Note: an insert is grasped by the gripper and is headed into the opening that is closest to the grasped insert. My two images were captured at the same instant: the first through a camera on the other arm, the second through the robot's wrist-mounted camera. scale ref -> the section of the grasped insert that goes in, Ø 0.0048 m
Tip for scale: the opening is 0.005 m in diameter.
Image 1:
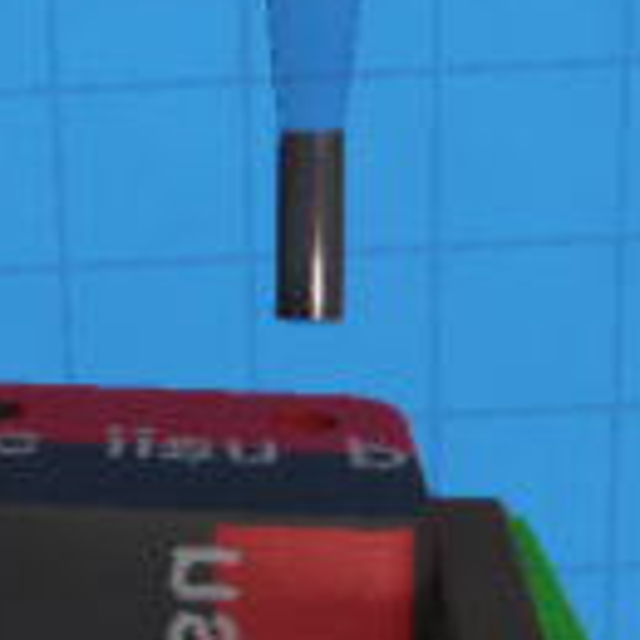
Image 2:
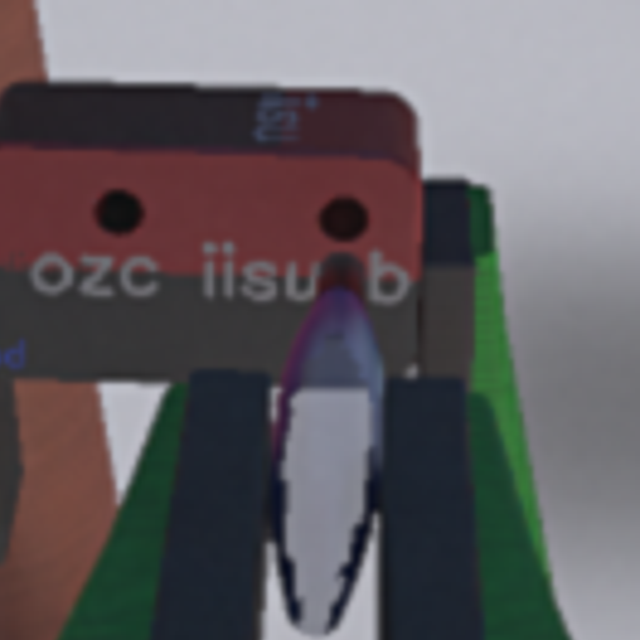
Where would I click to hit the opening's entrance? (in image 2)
x=343, y=219

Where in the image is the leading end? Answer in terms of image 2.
x=341, y=274

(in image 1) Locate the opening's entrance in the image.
x=303, y=420

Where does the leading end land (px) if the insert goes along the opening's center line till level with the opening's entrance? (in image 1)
x=304, y=429

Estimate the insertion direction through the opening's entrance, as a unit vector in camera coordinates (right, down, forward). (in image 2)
[0.02, -0.33, 0.94]

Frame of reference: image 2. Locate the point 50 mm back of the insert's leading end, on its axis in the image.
x=327, y=455

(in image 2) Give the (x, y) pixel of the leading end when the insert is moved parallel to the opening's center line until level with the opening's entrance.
x=342, y=237

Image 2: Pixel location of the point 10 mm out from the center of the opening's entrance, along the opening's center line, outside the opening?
x=342, y=267

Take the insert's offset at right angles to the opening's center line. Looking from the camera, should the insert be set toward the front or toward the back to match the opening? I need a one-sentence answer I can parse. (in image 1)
It should be set toward the back.

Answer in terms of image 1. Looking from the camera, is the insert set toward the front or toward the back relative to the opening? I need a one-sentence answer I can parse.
It is set toward the front.

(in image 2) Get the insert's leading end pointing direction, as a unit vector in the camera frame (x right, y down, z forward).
[0.02, -0.11, 0.99]

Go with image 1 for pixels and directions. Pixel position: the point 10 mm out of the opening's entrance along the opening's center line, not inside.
x=309, y=283

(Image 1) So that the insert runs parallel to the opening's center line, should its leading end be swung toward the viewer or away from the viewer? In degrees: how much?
Away, 13°

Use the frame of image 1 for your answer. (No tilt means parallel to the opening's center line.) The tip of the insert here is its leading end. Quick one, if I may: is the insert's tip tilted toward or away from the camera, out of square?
Toward

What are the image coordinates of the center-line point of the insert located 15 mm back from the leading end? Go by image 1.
x=311, y=104

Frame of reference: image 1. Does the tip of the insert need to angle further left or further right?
Further left

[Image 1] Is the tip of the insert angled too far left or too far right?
Too far right

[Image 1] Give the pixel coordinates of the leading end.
x=308, y=320

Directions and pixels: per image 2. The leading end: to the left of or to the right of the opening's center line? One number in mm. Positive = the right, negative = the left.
0.0

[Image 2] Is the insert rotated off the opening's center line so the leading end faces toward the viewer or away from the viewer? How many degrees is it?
Away, 13°

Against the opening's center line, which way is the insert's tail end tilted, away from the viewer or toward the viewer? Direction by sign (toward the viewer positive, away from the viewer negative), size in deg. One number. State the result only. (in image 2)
13
